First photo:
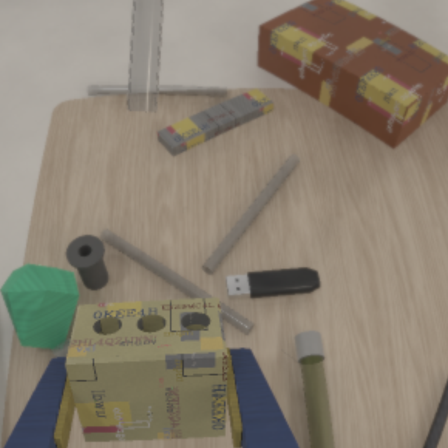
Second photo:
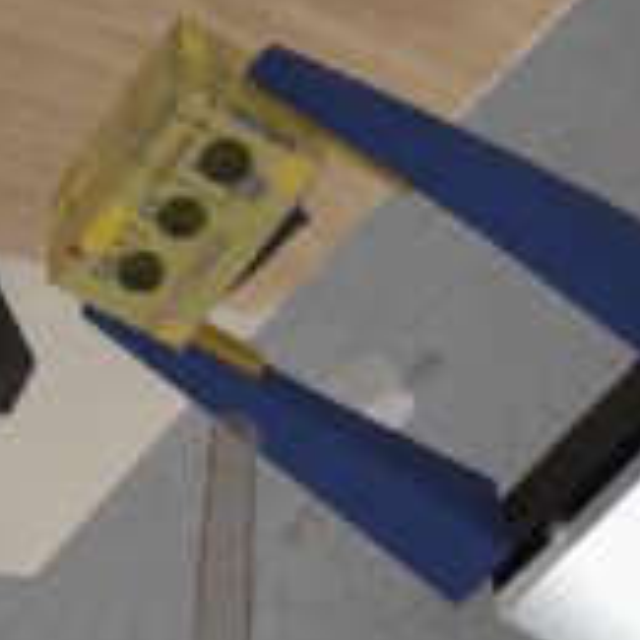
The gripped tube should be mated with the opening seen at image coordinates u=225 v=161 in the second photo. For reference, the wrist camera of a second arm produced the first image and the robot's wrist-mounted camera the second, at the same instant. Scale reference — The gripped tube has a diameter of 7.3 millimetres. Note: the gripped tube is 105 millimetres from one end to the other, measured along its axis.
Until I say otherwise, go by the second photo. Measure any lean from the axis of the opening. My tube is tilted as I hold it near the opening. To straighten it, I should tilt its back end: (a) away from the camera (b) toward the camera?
a
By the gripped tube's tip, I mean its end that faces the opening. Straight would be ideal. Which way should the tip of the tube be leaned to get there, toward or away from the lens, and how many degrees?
Toward the lens, 13°
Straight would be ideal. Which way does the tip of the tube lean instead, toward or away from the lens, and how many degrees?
Away from the lens, 13°
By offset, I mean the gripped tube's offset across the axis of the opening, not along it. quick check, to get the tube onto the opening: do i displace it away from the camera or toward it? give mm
toward the camera, 10.7 mm
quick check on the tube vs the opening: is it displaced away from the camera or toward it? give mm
away from the camera, 10.7 mm
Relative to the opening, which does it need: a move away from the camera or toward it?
toward
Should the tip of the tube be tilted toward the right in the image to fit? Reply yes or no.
no
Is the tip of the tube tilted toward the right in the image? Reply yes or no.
yes
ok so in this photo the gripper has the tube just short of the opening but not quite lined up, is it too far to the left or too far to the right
too far to the left
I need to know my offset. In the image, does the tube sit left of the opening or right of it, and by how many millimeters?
Left of it, 4.7 mm
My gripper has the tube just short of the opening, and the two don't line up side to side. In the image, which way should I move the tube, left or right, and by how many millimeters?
Right, 4.7 mm
